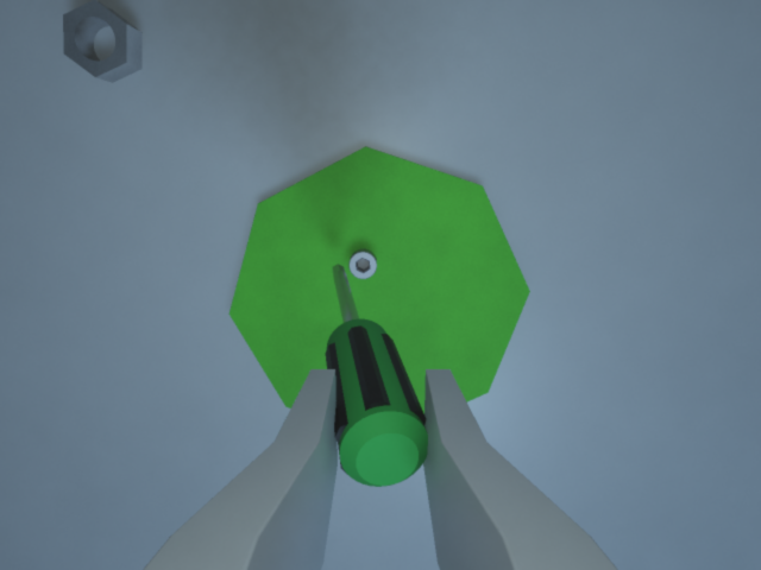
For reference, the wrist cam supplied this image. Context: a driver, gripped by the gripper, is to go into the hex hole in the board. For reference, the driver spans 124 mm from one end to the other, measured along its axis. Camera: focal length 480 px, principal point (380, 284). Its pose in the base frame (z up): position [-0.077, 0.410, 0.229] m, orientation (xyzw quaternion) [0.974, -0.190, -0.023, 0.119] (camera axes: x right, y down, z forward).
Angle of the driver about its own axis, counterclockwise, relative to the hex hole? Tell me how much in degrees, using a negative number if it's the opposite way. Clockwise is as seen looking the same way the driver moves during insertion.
-4
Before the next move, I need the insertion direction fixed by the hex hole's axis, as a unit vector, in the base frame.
[0.00, 0.00, -1.00]
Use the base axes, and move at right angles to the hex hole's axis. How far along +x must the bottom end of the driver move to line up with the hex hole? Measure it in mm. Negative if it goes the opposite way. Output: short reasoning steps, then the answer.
Move right ≈ 10.6 mm, along [0.93, -0.37, 0.00]
Move toward the bottom of the picture ≈ 0.2 mm, along [-0.37, -0.93, 0.00]
x: 10.6 × 0.93 + 0.2 × -0.37 = 9.8 mm
So: +9.8
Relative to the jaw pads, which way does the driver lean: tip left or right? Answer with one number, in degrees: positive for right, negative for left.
-9
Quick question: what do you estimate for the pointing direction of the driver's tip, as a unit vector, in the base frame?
[-0.11, 0.16, -0.98]
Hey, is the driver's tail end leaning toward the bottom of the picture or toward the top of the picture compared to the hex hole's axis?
down
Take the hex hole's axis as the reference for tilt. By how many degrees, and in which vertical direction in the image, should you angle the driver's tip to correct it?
6° down
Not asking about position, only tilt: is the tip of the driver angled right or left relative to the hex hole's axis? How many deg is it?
left, 9 degrees
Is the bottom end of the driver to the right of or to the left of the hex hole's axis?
left
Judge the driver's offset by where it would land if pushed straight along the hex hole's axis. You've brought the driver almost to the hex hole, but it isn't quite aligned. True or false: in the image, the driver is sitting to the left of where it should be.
True
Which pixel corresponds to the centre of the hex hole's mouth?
(362, 265)
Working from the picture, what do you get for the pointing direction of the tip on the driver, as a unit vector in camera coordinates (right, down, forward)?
[-0.16, -0.34, 0.93]
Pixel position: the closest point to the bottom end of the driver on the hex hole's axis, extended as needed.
(362, 269)
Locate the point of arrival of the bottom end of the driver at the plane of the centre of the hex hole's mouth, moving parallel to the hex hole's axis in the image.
(339, 265)
